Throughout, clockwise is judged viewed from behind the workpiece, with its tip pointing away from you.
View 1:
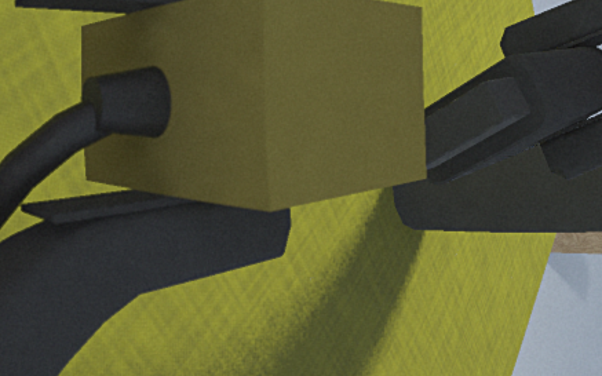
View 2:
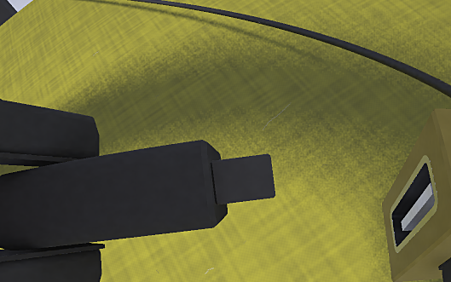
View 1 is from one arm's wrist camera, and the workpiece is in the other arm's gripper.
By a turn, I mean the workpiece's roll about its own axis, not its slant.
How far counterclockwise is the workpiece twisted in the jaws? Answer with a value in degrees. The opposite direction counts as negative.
-2
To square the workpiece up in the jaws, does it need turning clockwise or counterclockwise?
counterclockwise
